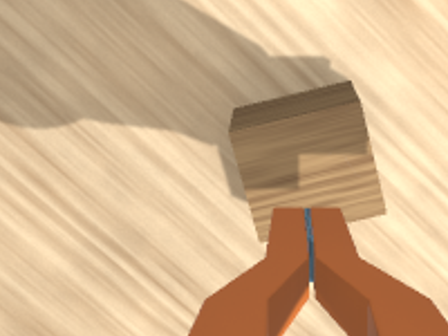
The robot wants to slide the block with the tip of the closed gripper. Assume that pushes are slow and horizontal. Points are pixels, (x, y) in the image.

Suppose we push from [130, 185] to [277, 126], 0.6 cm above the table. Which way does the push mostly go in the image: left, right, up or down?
right

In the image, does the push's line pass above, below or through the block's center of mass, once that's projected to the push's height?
Above it

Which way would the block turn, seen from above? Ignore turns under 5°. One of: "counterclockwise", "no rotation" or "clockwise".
clockwise
